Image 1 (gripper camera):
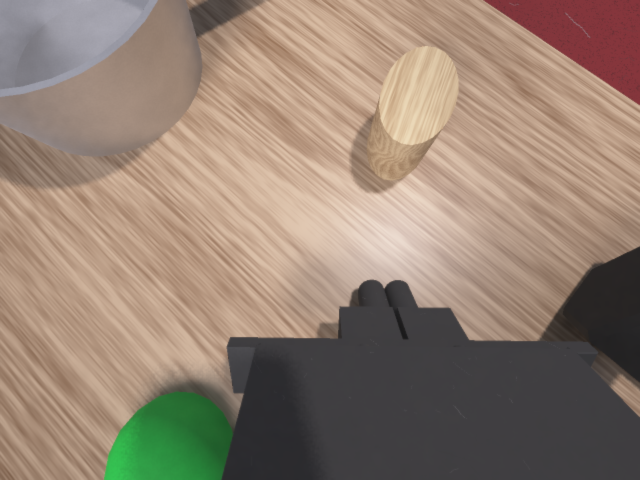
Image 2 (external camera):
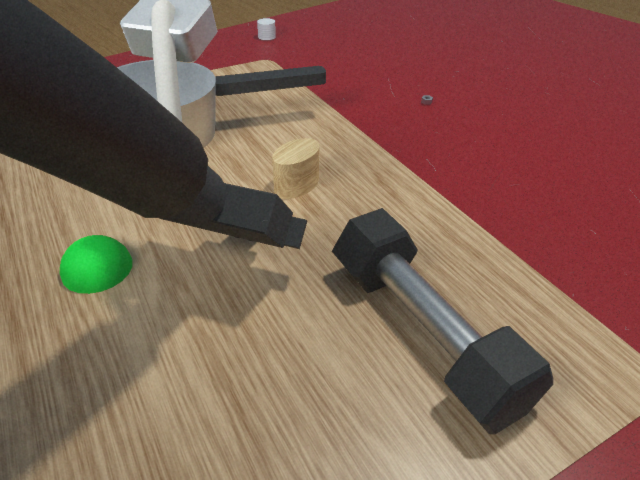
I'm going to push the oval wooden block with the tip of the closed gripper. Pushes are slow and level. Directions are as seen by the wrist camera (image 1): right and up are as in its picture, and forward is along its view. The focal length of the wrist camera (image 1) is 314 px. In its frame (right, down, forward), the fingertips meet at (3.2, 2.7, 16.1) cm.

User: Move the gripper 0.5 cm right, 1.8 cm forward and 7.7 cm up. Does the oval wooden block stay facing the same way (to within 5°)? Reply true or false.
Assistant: false

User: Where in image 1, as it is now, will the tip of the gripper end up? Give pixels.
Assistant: (385, 151)

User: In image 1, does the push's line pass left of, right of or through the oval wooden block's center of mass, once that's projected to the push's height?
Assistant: Left of it

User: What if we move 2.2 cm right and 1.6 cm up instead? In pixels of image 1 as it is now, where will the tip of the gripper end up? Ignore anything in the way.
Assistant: (425, 261)

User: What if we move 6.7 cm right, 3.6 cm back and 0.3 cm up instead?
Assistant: (570, 301)

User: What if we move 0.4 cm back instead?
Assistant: (384, 293)
